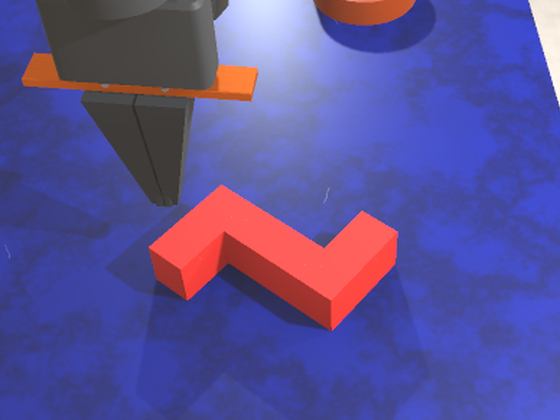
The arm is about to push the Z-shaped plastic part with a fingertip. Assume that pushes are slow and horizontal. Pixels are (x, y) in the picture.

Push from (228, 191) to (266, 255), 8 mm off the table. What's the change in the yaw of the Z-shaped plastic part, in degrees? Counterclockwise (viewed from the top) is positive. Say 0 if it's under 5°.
21
